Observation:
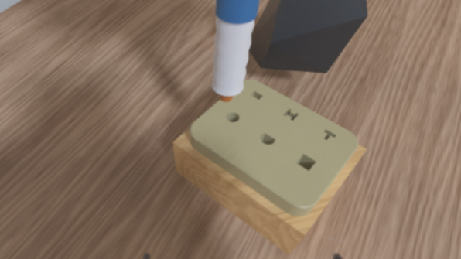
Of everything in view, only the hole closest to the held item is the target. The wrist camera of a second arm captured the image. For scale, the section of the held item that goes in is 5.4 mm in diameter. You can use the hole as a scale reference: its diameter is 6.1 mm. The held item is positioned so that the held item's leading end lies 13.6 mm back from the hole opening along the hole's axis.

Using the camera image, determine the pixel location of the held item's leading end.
(226, 97)

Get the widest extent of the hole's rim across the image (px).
13

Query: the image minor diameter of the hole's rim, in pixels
10

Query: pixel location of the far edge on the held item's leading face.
(226, 93)

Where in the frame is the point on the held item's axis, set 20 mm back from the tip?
(231, 54)

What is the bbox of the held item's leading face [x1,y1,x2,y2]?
[219, 93, 232, 102]

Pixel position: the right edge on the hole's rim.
(239, 117)

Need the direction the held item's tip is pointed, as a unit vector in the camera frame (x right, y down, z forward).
[-0.02, 0.55, 0.84]

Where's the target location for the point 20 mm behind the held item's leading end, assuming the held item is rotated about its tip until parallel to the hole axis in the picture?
(230, 55)

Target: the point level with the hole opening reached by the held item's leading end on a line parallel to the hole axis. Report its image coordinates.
(223, 120)

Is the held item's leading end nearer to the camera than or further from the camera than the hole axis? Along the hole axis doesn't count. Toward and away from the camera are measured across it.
Nearer

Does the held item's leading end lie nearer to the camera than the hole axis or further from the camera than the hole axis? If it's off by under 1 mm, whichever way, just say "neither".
Nearer

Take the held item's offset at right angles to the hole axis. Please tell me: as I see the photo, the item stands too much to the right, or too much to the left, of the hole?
Too much to the left

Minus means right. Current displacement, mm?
4 mm

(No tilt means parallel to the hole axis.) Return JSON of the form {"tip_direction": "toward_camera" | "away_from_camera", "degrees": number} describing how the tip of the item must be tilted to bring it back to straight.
{"tip_direction": "away_from_camera", "degrees": 2}

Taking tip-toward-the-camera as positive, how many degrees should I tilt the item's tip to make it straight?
-2 degrees

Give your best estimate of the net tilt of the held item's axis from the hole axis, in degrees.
2
